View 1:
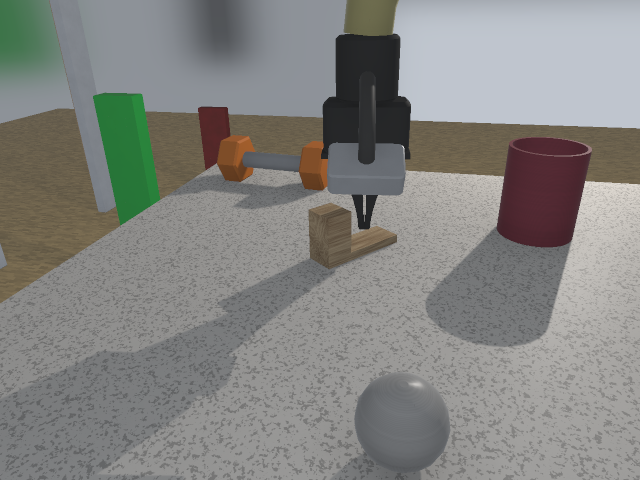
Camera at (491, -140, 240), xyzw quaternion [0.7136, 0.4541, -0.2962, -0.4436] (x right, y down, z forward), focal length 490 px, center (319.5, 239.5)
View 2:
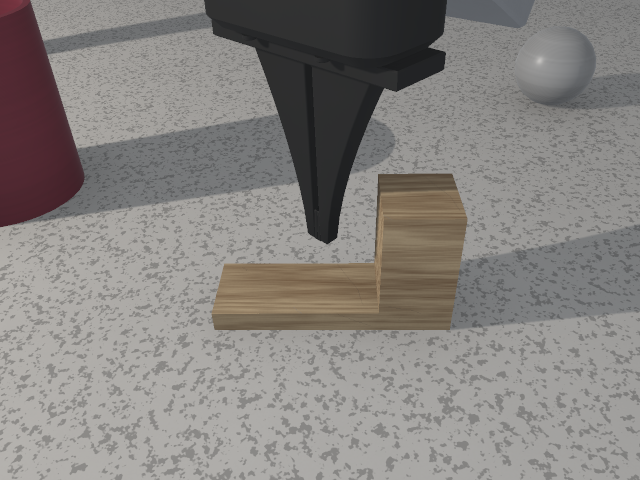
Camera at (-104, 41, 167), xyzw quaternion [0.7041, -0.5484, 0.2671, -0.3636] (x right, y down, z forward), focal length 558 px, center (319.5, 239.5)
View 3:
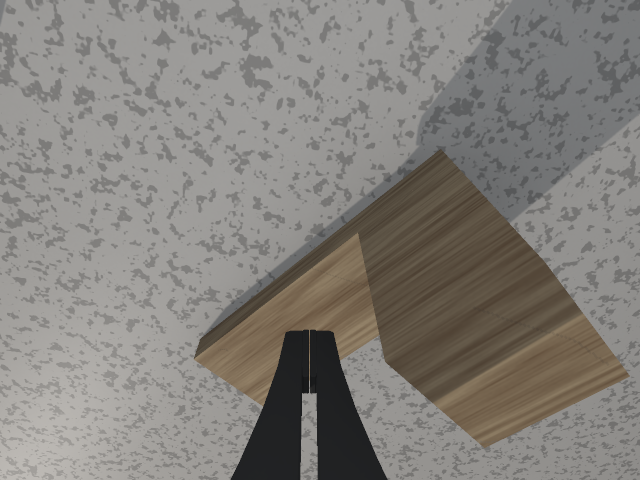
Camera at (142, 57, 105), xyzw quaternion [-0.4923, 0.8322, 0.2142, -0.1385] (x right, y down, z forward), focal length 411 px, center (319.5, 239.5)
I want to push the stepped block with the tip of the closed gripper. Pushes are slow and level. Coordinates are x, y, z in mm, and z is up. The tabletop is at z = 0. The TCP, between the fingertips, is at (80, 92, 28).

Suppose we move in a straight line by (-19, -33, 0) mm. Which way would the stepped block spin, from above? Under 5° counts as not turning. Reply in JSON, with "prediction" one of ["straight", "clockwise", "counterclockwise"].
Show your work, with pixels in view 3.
The push goes from (309, 337) to (461, 339).
In view 3, it goes mostly right.
The center of mass is at (406, 293). Projected to the push's height, it's at (411, 310).
The push's line passes below the center of mass.
Pushing right, below the center of mass, turns it counterclockwise.
Answer: {"prediction": "counterclockwise"}

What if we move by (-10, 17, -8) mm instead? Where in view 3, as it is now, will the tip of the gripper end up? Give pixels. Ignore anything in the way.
(274, 362)

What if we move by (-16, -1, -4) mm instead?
(340, 365)

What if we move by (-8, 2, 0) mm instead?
(319, 361)
